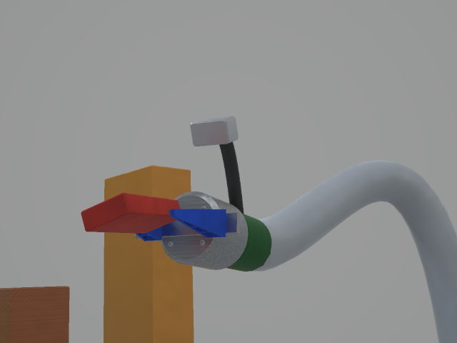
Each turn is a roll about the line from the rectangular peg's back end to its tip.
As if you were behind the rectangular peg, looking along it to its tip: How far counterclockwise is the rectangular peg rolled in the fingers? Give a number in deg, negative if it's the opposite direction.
-17

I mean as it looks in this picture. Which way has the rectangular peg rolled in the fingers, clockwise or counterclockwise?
counterclockwise

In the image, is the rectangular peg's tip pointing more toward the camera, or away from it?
toward

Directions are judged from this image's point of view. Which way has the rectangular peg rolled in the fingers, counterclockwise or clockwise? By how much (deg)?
counterclockwise, 17°

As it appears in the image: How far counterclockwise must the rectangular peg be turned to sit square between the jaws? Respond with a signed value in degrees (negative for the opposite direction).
-17
